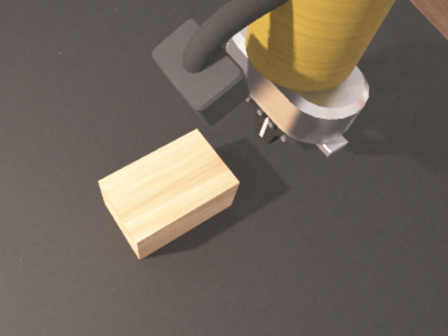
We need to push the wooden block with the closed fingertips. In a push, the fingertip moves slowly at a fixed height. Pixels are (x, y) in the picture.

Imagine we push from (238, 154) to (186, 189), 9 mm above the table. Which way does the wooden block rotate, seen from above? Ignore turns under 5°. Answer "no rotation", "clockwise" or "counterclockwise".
no rotation

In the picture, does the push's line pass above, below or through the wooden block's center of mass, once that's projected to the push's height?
Through it

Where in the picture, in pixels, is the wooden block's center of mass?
(168, 193)

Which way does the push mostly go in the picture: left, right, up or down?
left
